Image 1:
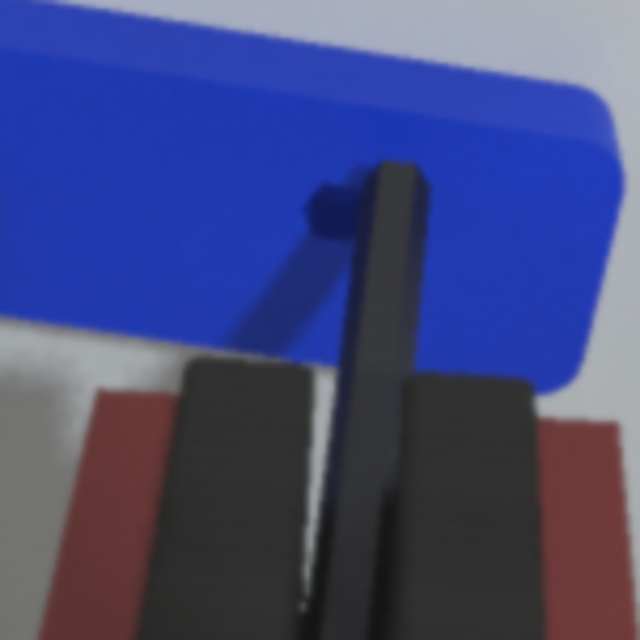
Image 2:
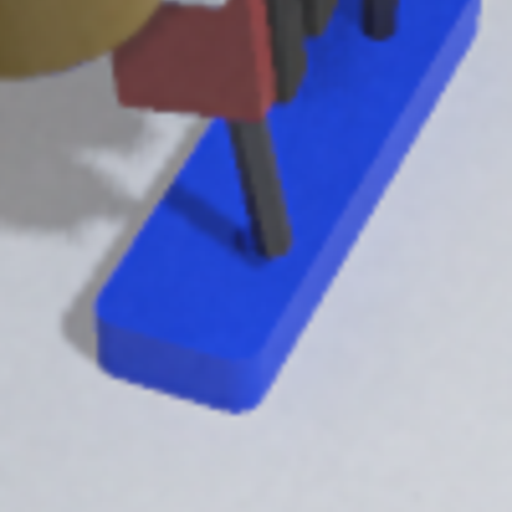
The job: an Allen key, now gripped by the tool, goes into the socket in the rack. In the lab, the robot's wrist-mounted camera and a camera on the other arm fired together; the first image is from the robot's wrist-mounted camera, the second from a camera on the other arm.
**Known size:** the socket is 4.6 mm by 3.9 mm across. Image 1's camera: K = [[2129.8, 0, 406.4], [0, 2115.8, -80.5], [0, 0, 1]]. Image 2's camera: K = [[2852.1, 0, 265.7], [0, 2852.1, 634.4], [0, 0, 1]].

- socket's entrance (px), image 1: (336, 213)
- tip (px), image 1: (397, 181)
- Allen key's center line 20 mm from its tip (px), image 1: (369, 421)
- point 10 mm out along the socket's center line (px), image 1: (329, 296)
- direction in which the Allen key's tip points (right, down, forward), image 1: [0.07, -0.54, 0.84]
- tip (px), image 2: (275, 249)
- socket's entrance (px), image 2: (248, 239)
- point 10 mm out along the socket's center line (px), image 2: (248, 168)
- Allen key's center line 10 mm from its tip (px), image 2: (258, 172)
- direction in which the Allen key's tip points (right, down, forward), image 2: [0.18, 0.70, 0.69]
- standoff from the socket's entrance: 3 mm
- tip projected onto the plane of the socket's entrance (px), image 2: (274, 269)
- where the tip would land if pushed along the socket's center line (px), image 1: (397, 160)

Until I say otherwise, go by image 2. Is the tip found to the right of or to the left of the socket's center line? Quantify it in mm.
3 mm right

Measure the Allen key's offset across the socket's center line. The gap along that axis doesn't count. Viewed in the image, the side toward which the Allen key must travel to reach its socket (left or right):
Left

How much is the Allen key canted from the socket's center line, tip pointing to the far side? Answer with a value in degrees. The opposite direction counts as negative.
-6

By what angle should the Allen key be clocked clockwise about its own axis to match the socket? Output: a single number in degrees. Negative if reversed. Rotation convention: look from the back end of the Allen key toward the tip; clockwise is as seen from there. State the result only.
6

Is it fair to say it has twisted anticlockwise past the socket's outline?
Yes

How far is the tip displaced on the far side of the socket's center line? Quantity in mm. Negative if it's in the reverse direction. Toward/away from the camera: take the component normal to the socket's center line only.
-5

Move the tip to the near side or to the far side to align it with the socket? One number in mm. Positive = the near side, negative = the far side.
-5
